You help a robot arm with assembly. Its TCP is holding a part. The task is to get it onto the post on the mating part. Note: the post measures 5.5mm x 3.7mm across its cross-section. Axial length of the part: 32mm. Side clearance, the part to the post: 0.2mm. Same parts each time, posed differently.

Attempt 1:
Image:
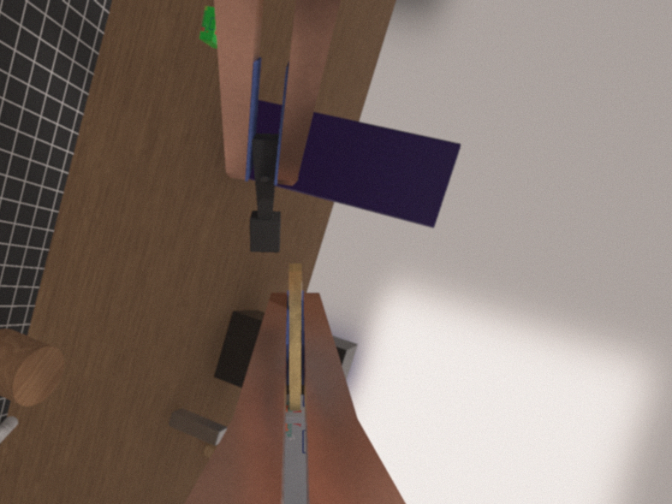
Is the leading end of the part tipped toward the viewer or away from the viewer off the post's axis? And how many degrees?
toward, 3°
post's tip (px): (295, 267)

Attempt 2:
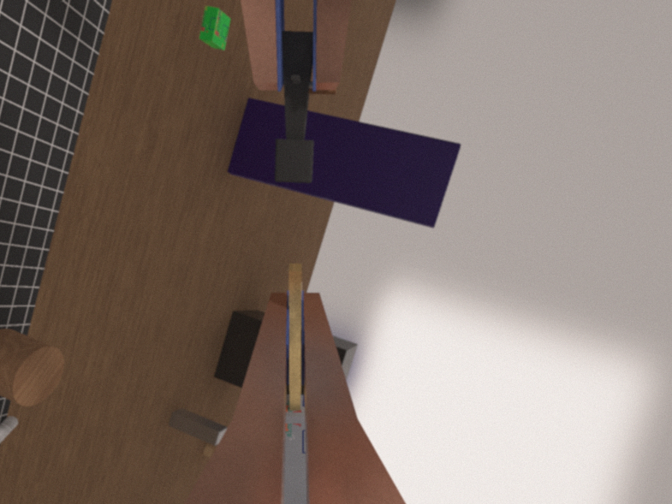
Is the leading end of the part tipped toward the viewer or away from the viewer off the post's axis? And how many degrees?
toward, 13°
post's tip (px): (295, 267)

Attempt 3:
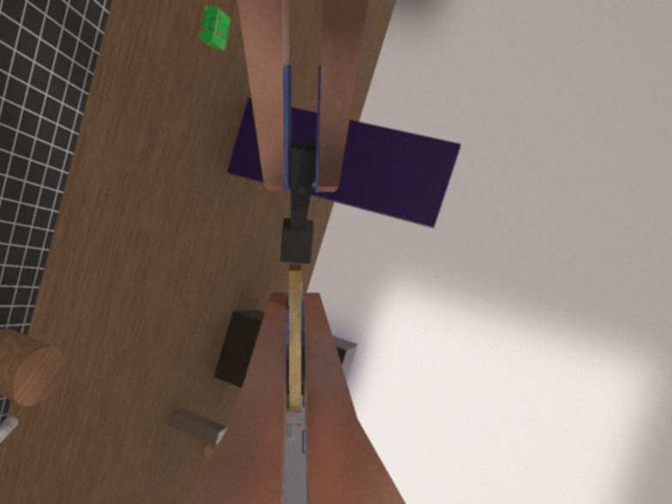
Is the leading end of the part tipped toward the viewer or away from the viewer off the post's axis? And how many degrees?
0°
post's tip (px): (295, 267)

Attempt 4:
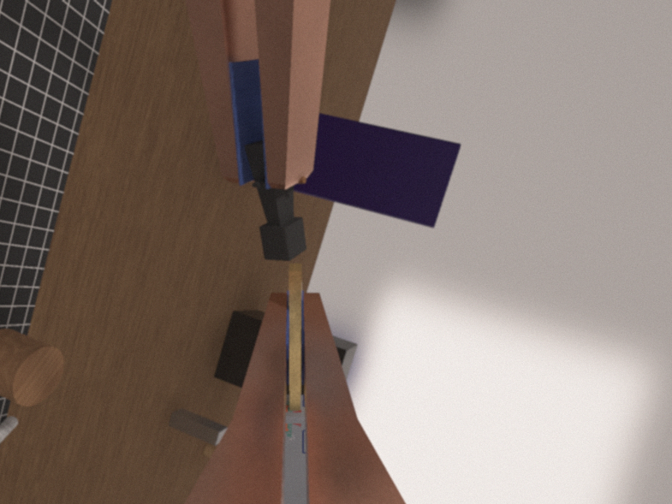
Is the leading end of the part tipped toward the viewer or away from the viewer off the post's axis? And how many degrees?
toward, 5°
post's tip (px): (295, 267)

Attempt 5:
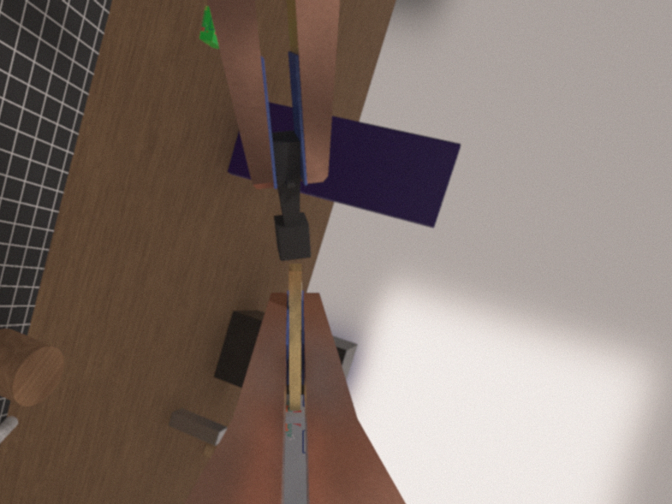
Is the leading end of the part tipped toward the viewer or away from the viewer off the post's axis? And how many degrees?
away, 2°
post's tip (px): (295, 267)

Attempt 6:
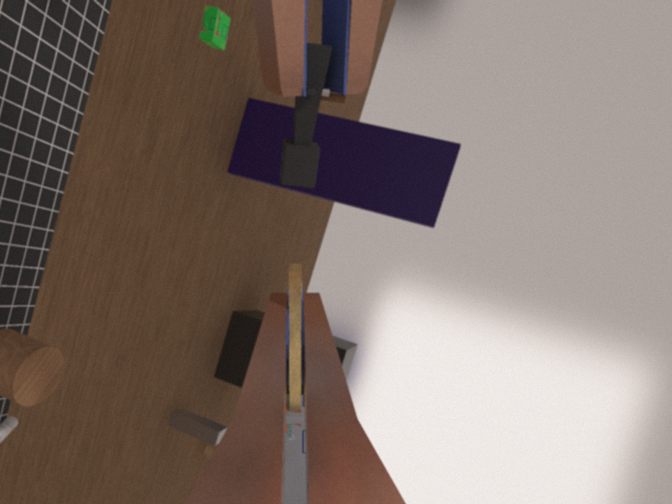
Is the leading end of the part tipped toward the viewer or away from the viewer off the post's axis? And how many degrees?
toward, 2°
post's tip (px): (295, 267)

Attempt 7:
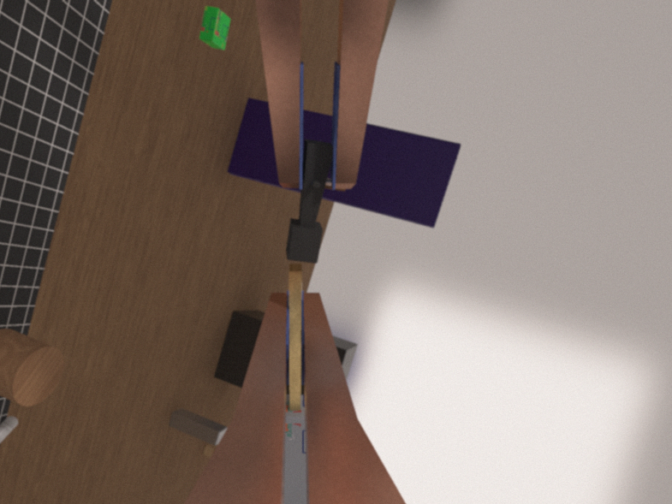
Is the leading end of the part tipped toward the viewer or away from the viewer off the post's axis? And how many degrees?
toward, 7°
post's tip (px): (295, 267)

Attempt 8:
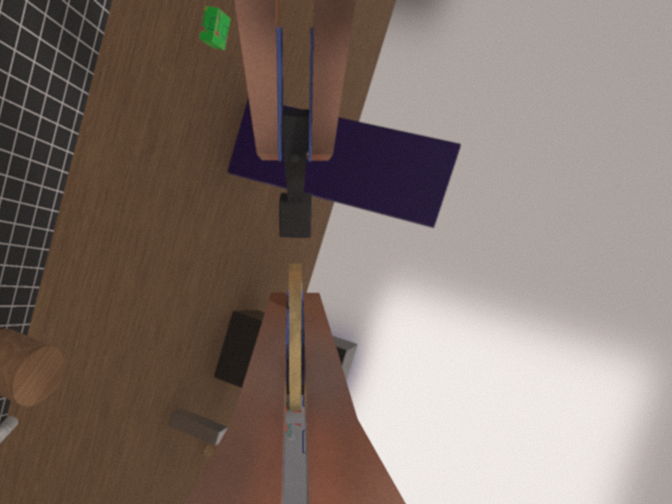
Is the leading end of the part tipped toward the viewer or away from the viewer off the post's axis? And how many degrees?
0°
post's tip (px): (295, 267)
